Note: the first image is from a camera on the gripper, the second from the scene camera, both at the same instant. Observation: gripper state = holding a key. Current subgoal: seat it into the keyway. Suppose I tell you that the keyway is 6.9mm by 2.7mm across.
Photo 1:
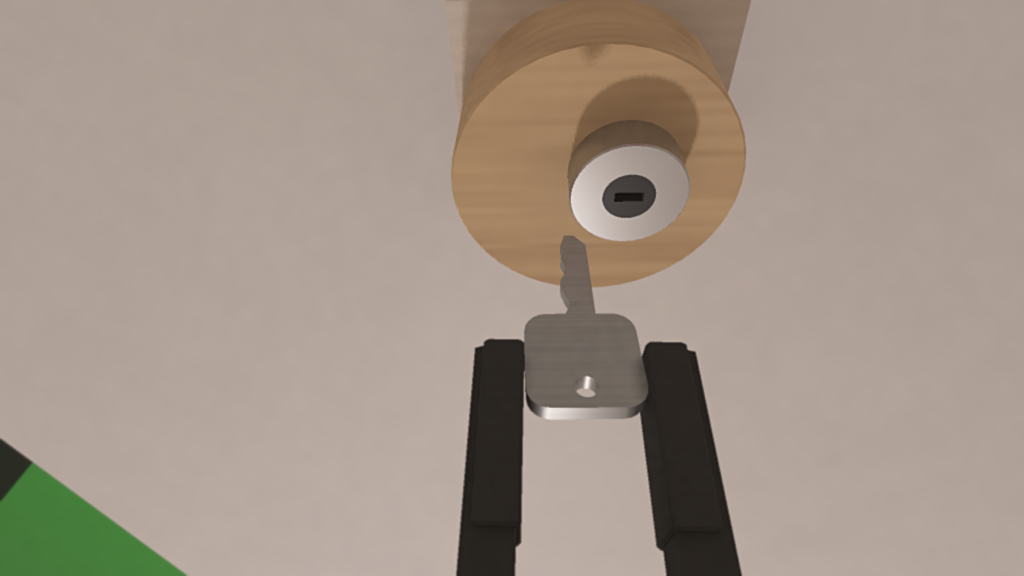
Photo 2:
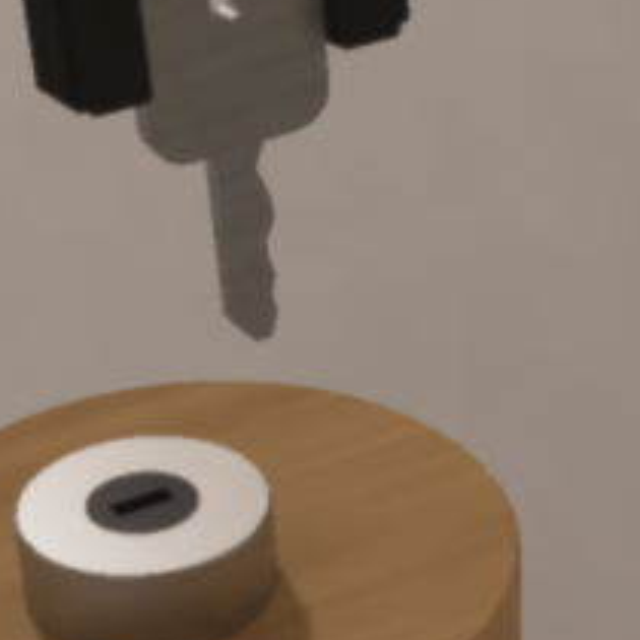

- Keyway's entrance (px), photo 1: (629, 197)
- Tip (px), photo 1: (568, 239)
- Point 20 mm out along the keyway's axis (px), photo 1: (639, 253)
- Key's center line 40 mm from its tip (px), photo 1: (586, 397)
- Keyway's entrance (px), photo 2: (142, 502)
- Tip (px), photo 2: (259, 334)
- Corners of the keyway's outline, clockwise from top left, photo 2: (108, 506), (165, 487), (176, 498), (118, 517)
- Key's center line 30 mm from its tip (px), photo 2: (230, 78)
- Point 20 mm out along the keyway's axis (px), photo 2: (125, 343)
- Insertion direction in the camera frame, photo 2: [0.11, 0.87, 0.48]
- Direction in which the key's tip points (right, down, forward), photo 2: [0.15, 0.86, 0.50]
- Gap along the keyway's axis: 17 mm
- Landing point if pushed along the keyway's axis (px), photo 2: (268, 466)
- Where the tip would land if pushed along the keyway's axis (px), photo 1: (565, 193)

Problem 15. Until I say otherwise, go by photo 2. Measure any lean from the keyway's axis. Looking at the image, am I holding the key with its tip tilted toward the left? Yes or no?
No

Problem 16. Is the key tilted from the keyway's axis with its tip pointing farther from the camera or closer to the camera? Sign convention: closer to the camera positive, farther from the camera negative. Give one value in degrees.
-1

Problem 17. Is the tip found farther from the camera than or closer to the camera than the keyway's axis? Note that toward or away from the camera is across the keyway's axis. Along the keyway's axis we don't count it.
Farther

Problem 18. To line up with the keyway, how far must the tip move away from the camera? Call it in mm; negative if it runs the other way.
-5

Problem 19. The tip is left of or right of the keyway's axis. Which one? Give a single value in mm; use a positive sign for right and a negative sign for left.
14

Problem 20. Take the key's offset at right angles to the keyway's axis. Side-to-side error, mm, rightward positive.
14 mm
